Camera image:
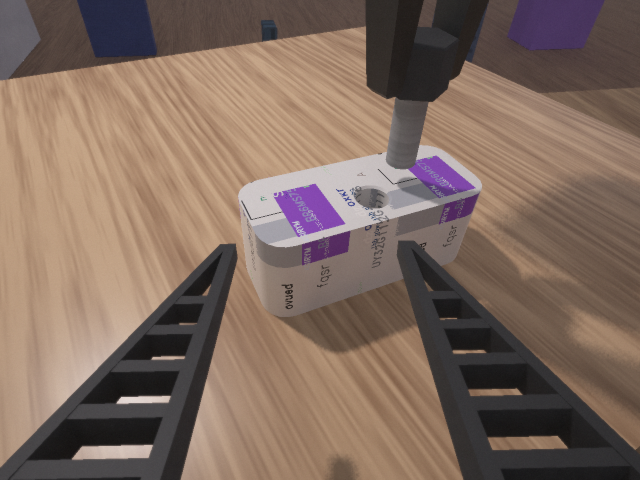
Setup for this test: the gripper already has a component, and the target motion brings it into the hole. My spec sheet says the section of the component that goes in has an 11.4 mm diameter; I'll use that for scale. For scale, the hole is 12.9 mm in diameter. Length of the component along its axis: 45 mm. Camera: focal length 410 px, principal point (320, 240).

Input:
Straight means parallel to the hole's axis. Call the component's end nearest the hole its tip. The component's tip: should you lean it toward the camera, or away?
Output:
toward
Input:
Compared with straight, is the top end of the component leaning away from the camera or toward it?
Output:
Toward
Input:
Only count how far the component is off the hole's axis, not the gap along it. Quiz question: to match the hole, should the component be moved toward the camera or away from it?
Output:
Toward it
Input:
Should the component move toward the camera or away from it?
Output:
toward
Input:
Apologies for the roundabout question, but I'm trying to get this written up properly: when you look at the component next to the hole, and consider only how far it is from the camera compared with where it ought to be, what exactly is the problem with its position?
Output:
It's too far from the camera
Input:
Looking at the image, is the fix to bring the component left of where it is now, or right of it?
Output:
The fix is to bring it left.
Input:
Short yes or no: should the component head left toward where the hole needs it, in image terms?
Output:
Yes
